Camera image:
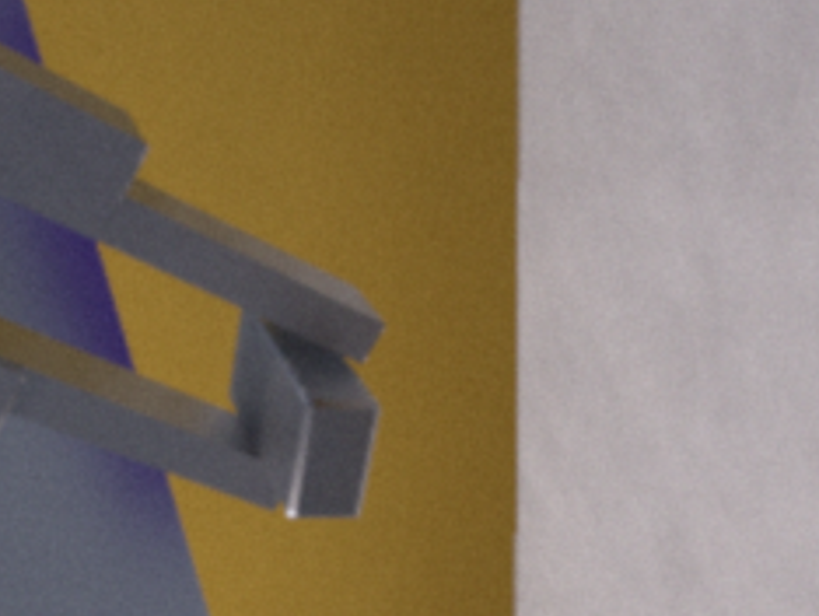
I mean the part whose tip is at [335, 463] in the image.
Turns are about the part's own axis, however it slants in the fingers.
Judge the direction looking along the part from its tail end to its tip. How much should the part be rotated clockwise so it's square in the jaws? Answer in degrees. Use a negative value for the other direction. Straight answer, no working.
-21.2

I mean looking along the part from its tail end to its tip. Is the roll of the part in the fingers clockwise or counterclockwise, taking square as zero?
Clockwise
